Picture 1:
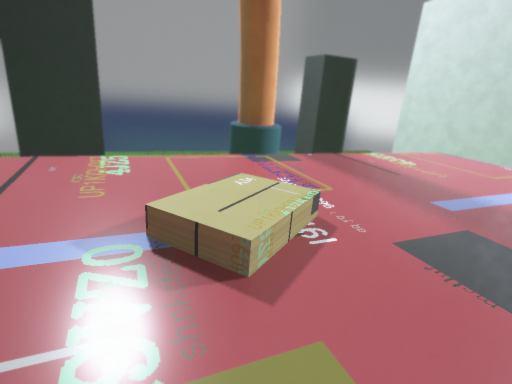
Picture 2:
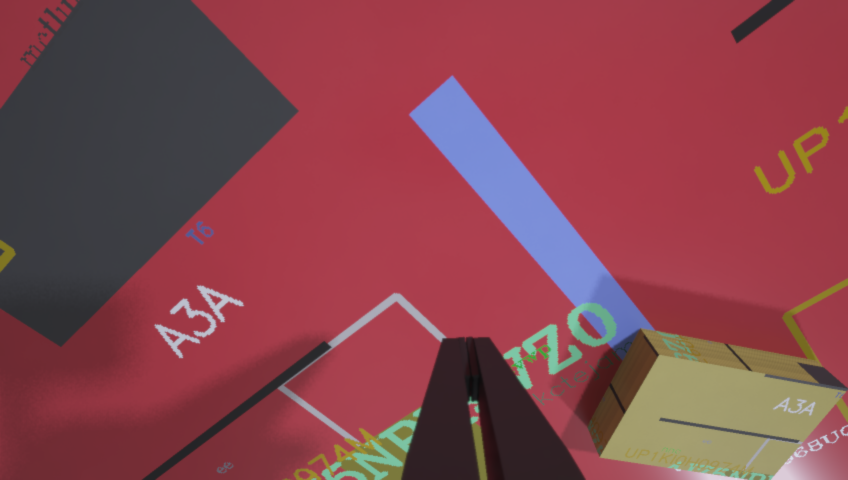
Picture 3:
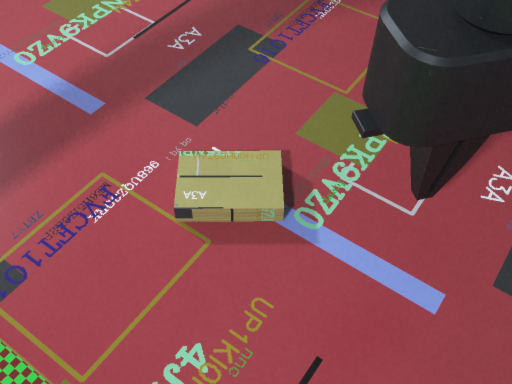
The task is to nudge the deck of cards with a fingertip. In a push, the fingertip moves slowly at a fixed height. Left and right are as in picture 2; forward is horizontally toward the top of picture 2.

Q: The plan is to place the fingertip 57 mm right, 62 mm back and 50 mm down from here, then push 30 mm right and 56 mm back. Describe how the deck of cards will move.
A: It slides, and turns counterclockwise by about 30° (seen from above).
